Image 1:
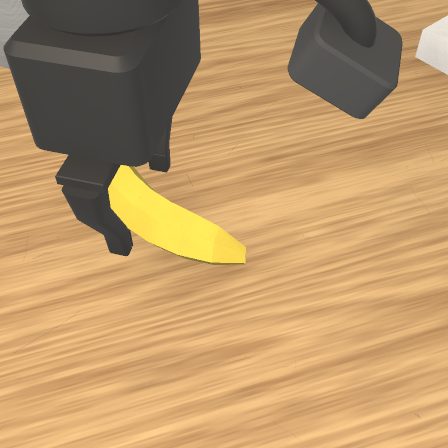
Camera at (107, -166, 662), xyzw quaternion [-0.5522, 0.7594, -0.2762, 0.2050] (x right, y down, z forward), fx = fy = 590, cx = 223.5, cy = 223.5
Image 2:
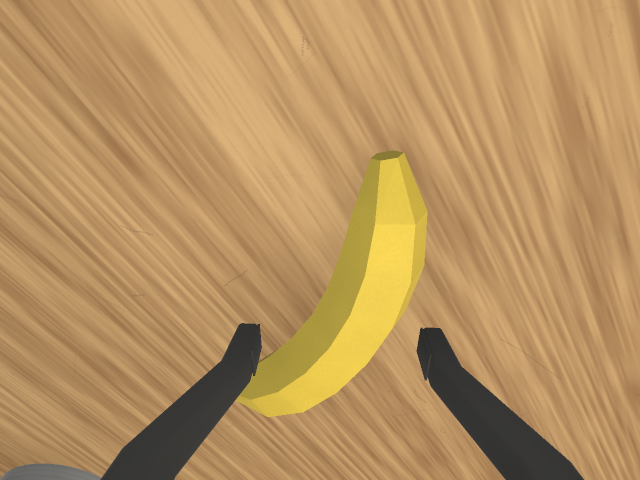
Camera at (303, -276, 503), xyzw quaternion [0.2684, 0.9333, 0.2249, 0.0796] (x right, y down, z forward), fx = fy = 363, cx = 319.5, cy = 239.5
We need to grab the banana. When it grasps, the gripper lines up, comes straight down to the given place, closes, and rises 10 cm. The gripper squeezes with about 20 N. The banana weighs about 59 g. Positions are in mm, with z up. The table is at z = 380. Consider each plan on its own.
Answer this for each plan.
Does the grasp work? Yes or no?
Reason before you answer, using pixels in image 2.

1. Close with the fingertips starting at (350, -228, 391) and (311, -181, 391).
Open fingertips: (290, 258) and (445, 304)
Their height above the table: 11 mm
Way in: clear.
The fingers overlap it by 16 mm from their tips.
Width at the pads: 30 mm
Once gripped, the pads press on it head-on.
Weight: about 59 g
Center of mass: (335, 323), 20 mm horizontally from the middle of where it's gripped
The pads can hold that.
Answer: Yes

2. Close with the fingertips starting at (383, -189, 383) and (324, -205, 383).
Open fingertips: (280, 348) and (382, 261)
Their height above the table: 3 mm
Way in: a finger hits the banana at (401, 305).
Answer: No

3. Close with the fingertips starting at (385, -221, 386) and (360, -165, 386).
Open fingertips: (229, 304) and (353, 367)
Their height above the table: 6 mm
Way in: clear.
The fingers overlap it by 21 mm from their tips.
Width at the pads: 33 mm
Once gripped, the pads press on it about 10° from head-on.
Weight: about 59 g
Center of mass: (335, 323), 19 mm horizontally from the middle of where it's gripped
The pads can hold that.
Answer: Yes

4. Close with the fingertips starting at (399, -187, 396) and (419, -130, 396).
Open fingertips: (249, 386) and (287, 471)
Their height above the table: 16 mm
Way in: a finger hits the banana at (259, 396).
Answer: No

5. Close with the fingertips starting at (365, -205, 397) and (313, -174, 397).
Open fingertips: (290, 327) and (453, 328)
Their height above the table: 17 mm
Way in: clear.
The fingers overlap it by 10 mm from their tips.
They meet a corner or a slope.
That's too steep for friction to hold.
Answer: No

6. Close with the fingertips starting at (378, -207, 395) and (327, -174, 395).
Open fingertips: (260, 335) and (418, 339)
Their height above the table: 15 mm
Way in: clear.
The fingers overlap it by 12 mm from their tips.
They meet a corner or a slope.
That's too steep for friction to hold.
Answer: No
